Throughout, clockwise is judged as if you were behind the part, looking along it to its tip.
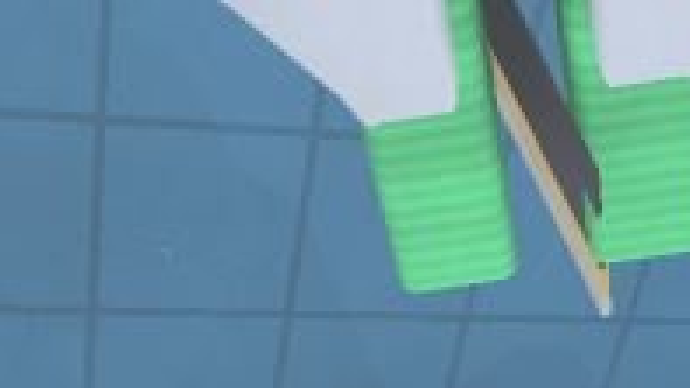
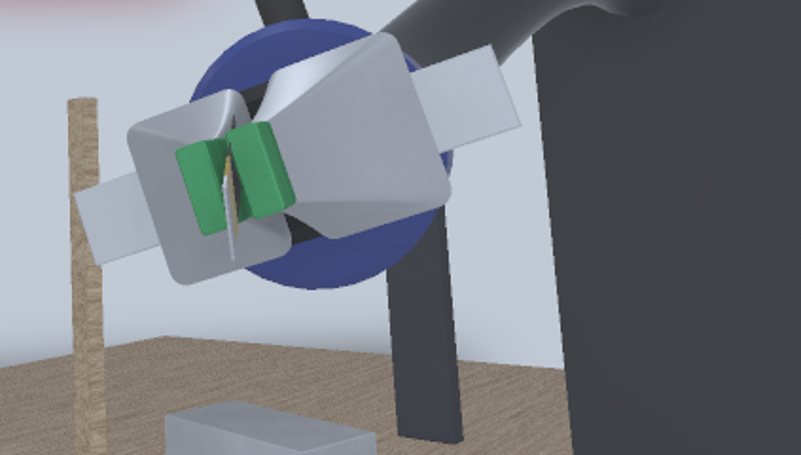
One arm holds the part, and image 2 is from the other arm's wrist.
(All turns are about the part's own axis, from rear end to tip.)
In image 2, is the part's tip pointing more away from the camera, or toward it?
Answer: Toward

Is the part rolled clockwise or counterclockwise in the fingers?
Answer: Counterclockwise
